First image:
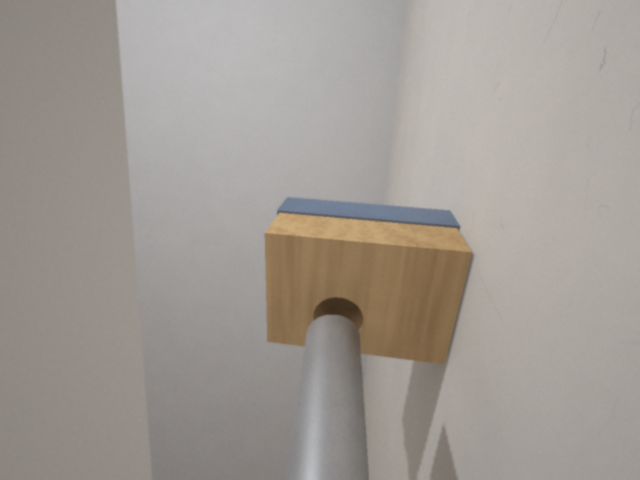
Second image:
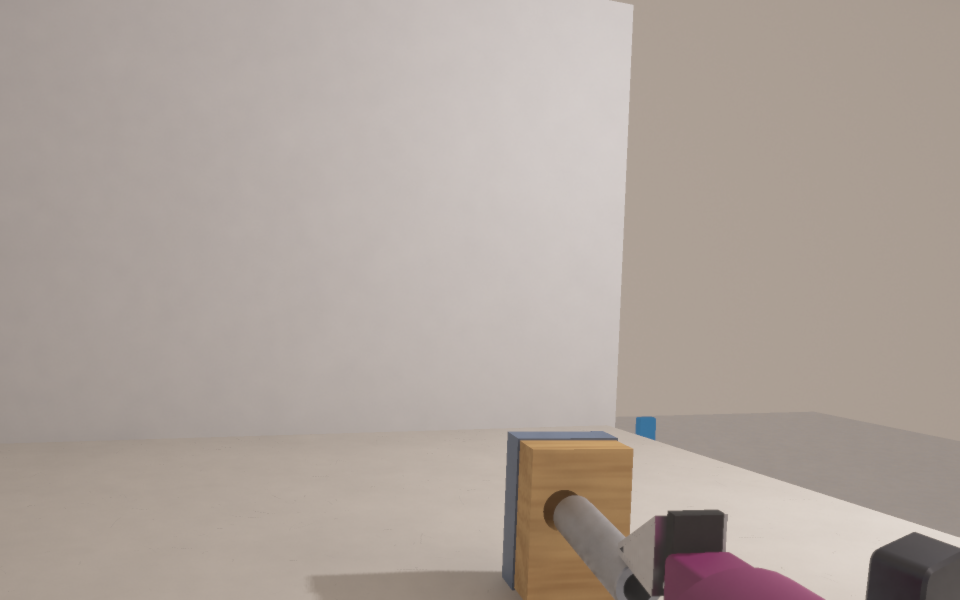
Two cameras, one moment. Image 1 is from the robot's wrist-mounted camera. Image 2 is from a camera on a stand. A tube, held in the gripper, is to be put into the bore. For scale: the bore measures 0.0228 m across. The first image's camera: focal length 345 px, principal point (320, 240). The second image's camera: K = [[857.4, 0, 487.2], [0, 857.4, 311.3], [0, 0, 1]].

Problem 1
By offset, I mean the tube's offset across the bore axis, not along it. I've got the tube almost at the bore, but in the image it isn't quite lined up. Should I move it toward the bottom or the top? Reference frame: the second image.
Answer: bottom
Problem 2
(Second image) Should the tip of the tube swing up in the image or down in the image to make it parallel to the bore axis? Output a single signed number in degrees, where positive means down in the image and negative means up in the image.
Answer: 4
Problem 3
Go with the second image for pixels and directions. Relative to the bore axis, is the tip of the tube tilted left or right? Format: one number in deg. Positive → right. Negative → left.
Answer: 1
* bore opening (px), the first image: (338, 318)
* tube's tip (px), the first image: (333, 336)
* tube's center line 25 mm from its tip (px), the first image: (331, 384)
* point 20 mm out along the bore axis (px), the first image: (333, 348)
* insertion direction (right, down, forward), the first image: [0.13, -0.40, 0.91]
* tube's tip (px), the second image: (573, 515)
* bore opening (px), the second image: (563, 510)
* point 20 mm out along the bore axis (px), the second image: (576, 521)
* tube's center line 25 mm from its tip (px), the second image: (589, 533)
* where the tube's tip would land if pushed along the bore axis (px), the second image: (565, 509)
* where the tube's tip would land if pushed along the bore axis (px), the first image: (336, 316)
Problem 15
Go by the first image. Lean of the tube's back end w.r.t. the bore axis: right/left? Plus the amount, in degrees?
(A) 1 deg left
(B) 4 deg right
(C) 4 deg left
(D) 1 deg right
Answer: B
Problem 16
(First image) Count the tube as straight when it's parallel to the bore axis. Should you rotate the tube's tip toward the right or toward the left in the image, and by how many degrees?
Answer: Toward the right, 4°
